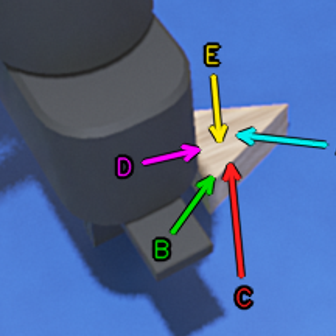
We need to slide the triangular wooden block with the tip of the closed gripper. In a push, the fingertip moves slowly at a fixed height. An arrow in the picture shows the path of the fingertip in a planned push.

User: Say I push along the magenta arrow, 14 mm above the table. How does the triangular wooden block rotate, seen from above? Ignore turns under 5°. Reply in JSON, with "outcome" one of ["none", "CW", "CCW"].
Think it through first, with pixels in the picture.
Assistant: The push goes from (144, 162) to (197, 150).
In the picture, it goes mostly right.
The center of mass is at (220, 148). Projected to the push's height, it's at (220, 143).
The push's line passes through the center of mass.
Pushing right, through the center of mass, slides it with almost no turn.
Answer: {"outcome": "none"}
